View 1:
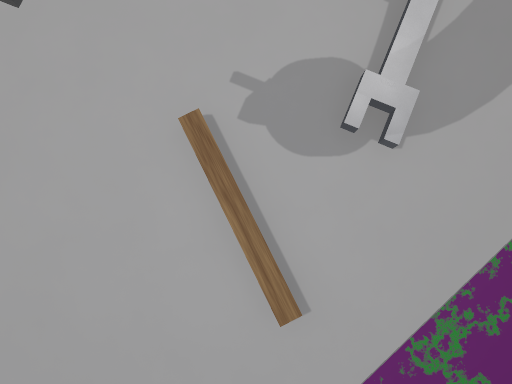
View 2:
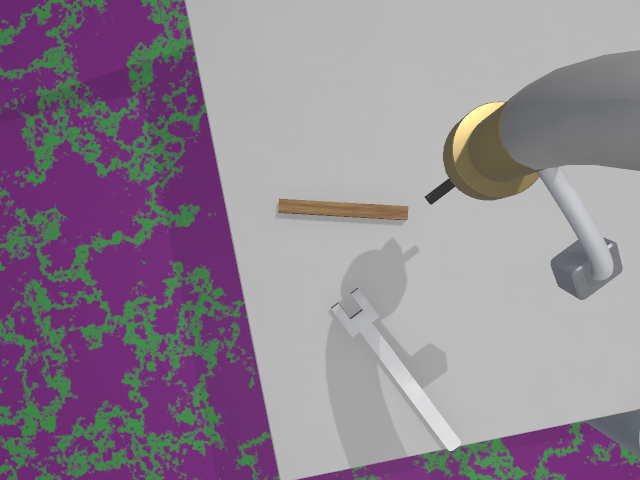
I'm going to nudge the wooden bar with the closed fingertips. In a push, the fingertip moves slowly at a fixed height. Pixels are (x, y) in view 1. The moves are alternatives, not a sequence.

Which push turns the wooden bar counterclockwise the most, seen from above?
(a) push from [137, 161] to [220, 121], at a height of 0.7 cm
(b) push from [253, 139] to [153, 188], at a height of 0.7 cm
(b)
